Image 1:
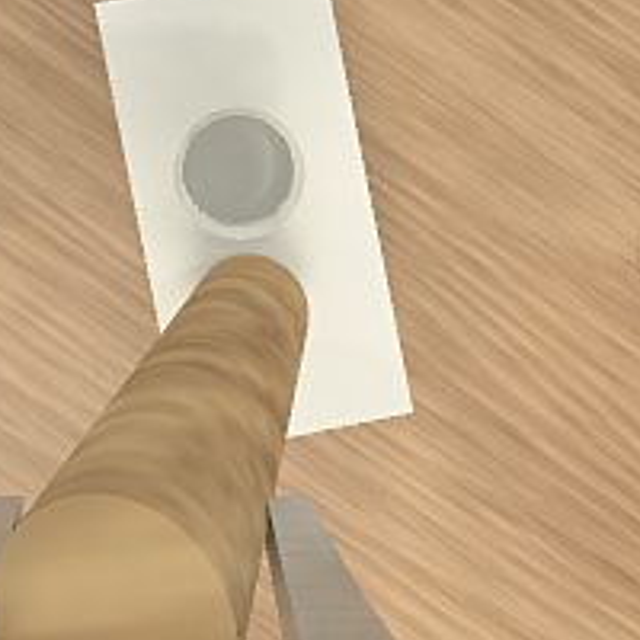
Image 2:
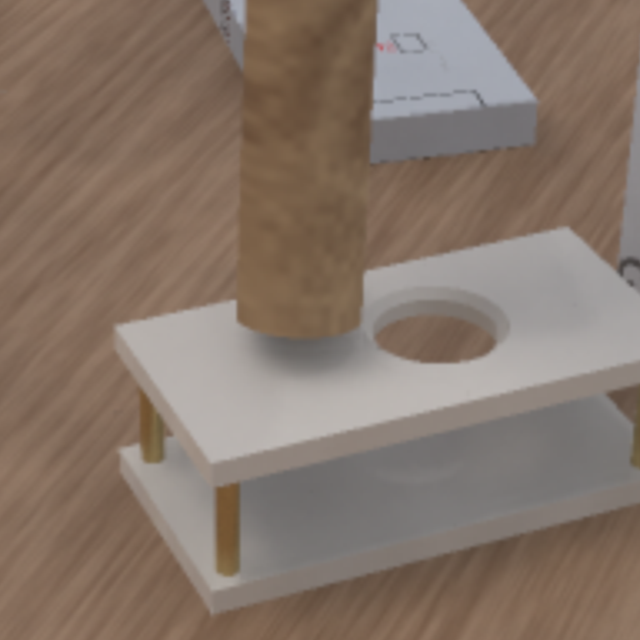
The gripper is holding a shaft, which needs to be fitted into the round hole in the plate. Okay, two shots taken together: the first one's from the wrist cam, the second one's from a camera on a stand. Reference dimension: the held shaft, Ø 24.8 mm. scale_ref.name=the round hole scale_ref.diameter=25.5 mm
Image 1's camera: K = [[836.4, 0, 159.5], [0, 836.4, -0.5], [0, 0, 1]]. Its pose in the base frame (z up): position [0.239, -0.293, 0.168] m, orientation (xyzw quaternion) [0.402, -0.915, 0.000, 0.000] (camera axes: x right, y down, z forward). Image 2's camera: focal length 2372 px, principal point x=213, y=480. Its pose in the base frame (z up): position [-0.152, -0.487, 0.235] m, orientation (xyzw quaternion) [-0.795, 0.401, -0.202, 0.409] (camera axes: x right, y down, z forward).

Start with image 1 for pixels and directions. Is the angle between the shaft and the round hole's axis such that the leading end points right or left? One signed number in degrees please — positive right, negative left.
+11
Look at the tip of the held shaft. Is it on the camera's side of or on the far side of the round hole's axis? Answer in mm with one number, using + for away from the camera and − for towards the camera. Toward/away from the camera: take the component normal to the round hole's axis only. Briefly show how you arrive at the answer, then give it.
Image 1: leading end at x=251, y=312, round hole at x=239, y=173
Image 2: leading end at x=298, y=318, round hole at x=436, y=324
Let g be the gap along the axis, d the offset away from image 1's camera, and s the offset to the right in image 1
s ≈ -7.8 mm
In image 1 it looks 27.6 mm out along the axis: 0.22 g + 0.97 d + 0.09 s = 27.6
In image 2 it looks -0.2 mm out along the axis: 0.85 g - 0.31 d - 0.43 s = -0.2
Solving: g = 6.0 mm, d = 27.8 mm
=> +27.8
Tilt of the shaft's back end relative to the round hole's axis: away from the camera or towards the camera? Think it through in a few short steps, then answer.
Leading end at x=251, y=312
50 mm back along its center line: x=210, y=402
If it were straight, that would be at x=286, y=432
The difference has a component of 48.1 px towards the camera
At about 6.37 px/mm, that's 48.1 / 6.37 = 7.6 mm
Its back end leans asin(7.6 / 50) = 9° that way, so its leading end points away from the camera
=> towards
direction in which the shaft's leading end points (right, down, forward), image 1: [0.23, 0.08, 0.97]
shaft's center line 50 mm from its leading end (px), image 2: x=308, y=66
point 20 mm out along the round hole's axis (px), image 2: x=440, y=237
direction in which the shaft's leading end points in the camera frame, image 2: [-0.03, 0.93, 0.37]
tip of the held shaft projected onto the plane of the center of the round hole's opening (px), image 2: x=298, y=344
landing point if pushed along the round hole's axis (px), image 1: x=248, y=302
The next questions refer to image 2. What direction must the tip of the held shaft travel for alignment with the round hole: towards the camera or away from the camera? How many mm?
away, 9.2 mm
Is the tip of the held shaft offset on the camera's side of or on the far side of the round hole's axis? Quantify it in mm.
camera's side, 9.2 mm
